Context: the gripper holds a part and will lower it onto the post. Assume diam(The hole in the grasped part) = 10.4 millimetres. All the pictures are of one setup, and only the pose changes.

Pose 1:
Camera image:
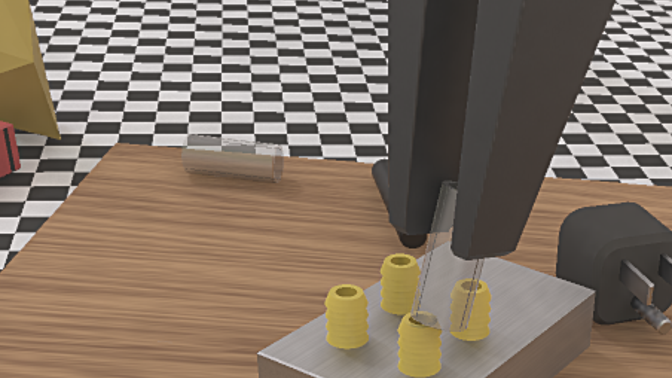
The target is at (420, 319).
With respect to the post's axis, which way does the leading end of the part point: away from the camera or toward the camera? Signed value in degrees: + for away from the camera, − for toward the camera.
-13

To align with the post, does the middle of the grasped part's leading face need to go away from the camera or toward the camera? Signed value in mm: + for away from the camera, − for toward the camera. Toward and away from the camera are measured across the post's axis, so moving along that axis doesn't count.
4.4
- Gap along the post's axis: 2.0 mm

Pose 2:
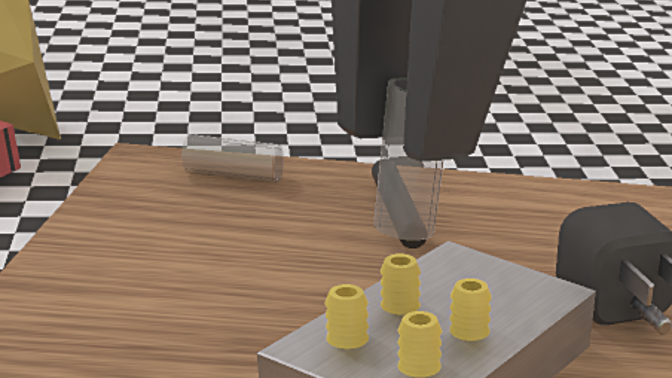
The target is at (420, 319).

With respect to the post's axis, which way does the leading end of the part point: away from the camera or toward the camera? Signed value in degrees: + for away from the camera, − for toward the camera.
-4

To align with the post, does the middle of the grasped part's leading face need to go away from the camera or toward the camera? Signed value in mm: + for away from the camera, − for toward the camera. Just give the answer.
3.7
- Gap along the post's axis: 24.1 mm

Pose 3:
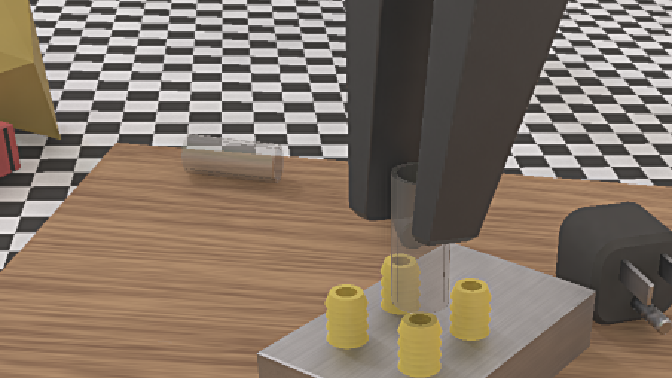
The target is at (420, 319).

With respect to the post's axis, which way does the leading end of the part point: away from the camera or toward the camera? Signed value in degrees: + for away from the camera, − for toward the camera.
0

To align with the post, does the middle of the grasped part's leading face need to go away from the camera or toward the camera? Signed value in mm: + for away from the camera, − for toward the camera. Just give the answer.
0.0
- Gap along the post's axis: 4.9 mm

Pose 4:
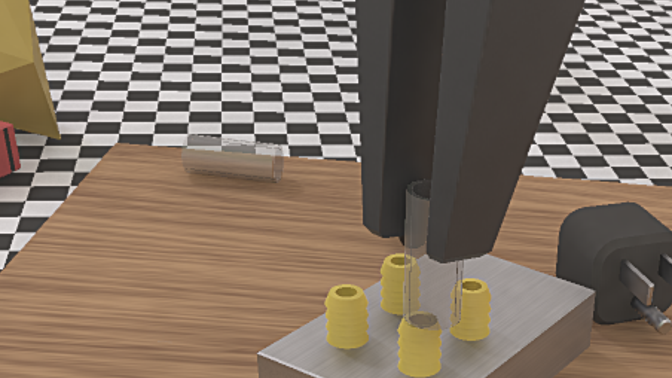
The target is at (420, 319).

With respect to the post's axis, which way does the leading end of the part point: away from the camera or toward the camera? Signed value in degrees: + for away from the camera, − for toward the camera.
-1

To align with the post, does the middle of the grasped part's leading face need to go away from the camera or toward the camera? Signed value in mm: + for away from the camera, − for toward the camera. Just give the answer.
1.9
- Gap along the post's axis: 1.8 mm

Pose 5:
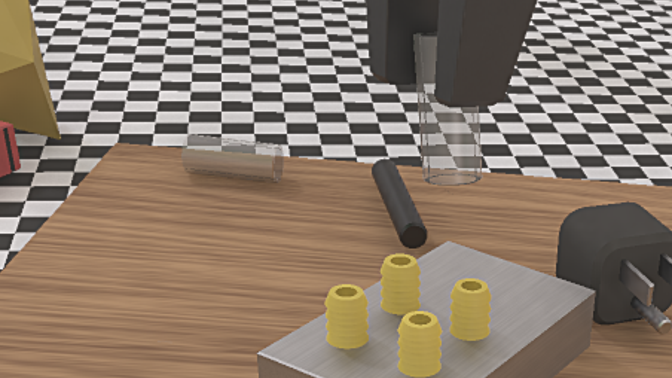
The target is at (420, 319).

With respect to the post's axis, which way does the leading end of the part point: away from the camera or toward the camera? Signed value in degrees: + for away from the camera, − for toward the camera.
-11

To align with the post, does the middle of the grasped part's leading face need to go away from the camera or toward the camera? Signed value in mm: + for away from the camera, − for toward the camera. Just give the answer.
-8.3
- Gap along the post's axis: 31.0 mm

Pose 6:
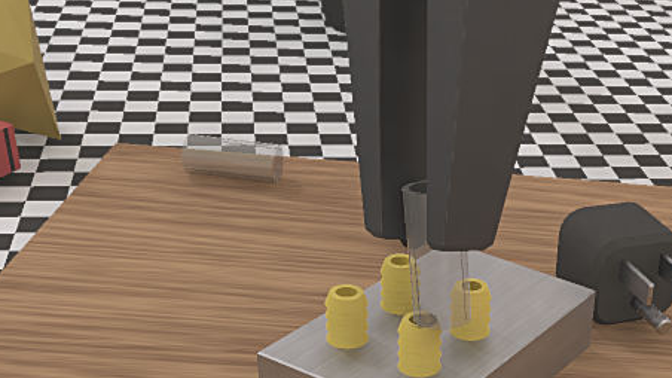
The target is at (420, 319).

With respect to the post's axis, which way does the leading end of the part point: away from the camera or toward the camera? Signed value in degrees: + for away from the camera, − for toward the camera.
-9

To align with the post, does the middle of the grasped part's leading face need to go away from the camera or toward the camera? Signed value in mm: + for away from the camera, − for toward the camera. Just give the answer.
2.2
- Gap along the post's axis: 1.3 mm
